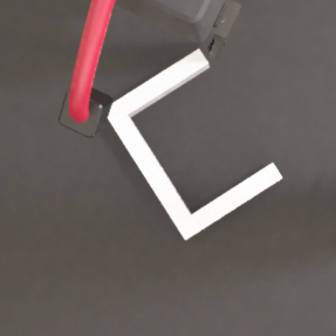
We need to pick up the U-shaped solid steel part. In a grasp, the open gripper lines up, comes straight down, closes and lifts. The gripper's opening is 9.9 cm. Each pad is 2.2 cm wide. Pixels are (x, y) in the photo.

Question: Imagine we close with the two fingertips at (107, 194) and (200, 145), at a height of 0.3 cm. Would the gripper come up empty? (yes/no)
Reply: no
